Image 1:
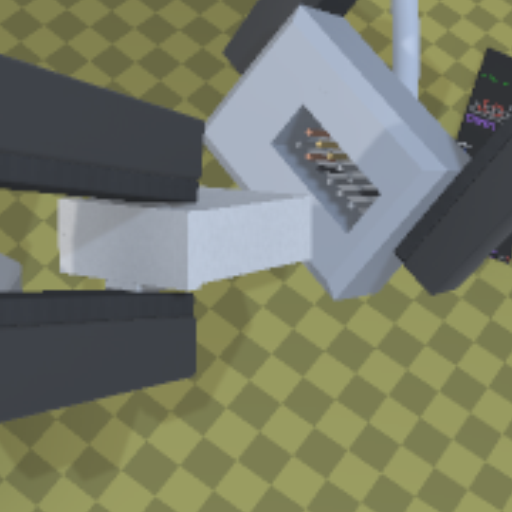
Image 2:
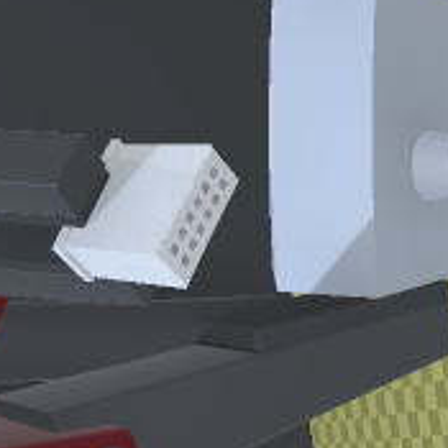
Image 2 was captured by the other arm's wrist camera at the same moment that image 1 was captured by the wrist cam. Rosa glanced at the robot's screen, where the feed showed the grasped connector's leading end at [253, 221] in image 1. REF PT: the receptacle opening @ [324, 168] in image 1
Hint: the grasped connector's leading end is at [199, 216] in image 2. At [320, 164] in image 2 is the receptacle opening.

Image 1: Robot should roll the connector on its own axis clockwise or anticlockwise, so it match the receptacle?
clockwise
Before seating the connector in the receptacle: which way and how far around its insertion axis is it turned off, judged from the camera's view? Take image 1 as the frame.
counterclockwise 41°
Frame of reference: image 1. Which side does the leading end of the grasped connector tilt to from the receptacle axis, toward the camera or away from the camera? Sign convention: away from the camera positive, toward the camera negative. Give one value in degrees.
-4
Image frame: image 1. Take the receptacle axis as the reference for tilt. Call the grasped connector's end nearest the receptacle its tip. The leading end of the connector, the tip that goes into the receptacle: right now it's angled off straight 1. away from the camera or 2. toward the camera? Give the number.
2
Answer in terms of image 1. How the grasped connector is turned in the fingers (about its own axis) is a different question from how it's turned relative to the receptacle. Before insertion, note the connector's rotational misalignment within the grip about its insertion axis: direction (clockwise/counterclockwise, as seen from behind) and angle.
Clockwise, 3°
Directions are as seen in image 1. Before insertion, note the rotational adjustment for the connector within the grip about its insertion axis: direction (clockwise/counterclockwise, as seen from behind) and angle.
Counterclockwise, 3°
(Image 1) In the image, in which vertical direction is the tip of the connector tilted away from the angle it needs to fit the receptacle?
Up
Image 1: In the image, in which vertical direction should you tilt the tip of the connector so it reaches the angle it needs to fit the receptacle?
Down
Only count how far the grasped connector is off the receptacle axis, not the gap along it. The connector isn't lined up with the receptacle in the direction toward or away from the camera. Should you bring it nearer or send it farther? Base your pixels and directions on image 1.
Farther
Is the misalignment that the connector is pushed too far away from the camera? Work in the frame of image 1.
No
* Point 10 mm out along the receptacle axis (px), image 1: [288, 166]
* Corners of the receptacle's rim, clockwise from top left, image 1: [303, 103], [381, 193], [347, 234], [270, 143]
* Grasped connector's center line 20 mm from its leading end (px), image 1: [147, 238]
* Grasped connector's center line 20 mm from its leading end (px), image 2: [114, 210]
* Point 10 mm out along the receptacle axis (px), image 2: [259, 163]
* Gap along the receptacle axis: 23.8 mm
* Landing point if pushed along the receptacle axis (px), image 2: [334, 222]
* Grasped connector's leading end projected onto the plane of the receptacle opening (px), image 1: [343, 218]
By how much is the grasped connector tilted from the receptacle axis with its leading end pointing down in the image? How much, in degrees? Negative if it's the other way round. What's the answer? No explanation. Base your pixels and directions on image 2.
0
